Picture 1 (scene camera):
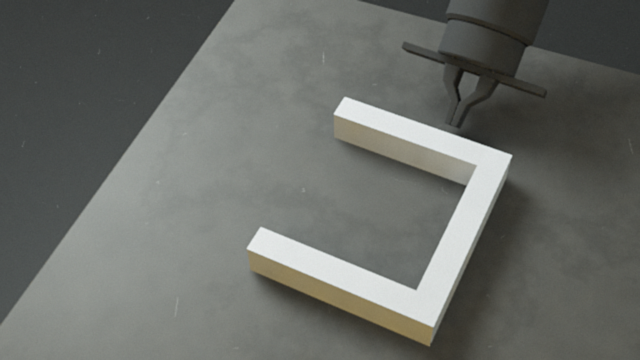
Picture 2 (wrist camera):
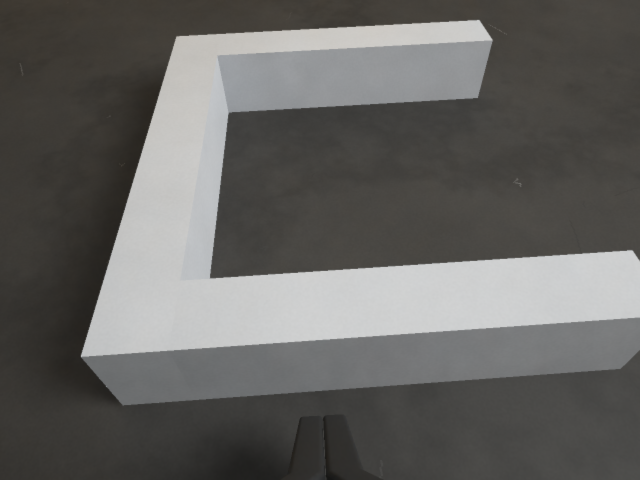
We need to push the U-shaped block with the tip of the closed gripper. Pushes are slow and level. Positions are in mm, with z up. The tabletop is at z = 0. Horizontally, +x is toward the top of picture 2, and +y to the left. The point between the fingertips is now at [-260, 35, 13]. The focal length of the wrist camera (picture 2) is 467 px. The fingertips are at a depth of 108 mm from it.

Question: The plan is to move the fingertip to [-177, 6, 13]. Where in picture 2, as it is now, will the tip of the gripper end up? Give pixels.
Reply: [407, 203]

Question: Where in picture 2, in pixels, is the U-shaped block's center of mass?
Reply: [297, 166]

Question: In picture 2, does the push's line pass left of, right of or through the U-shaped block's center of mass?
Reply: Right of it

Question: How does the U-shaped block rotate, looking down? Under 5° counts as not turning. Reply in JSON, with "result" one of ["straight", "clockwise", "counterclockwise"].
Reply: {"result": "counterclockwise"}

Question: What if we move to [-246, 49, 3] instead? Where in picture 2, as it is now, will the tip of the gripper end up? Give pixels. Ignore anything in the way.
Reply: [274, 415]
